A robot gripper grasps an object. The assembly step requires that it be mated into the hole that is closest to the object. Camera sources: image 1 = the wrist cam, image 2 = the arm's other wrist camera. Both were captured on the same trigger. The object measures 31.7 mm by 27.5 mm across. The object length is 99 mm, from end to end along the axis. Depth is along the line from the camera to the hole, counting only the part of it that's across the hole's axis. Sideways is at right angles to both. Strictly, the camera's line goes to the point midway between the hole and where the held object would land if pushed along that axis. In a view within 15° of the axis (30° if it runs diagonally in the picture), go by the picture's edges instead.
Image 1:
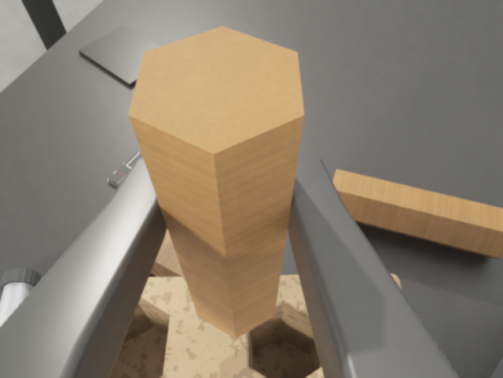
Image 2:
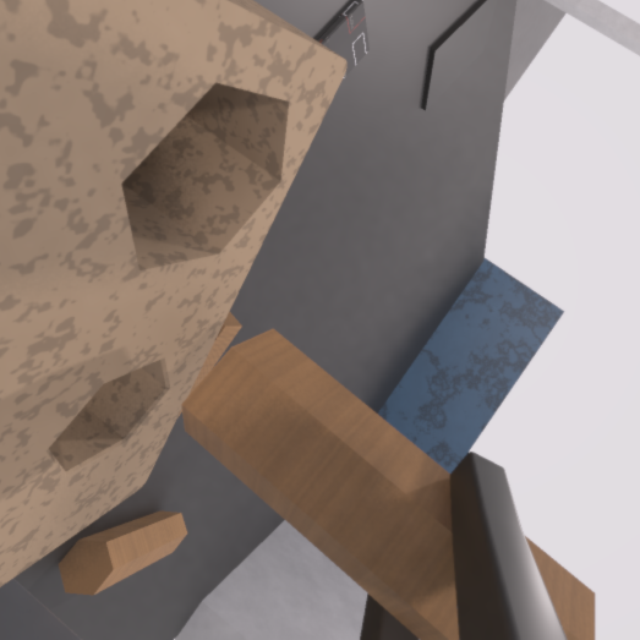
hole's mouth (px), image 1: (284, 343)
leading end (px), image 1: (236, 294)
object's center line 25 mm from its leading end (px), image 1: (234, 266)
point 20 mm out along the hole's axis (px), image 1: (286, 326)
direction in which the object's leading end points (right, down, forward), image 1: [0.00, 0.58, 0.82]
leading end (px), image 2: (230, 378)
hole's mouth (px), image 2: (116, 415)
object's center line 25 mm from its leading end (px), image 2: (305, 443)
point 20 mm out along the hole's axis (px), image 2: (179, 466)
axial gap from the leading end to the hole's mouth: 15.5 mm
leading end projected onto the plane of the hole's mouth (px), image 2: (183, 342)
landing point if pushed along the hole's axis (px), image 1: (239, 309)

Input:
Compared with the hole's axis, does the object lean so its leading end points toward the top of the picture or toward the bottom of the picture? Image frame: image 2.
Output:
up

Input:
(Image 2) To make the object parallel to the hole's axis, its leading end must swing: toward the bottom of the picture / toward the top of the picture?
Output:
down
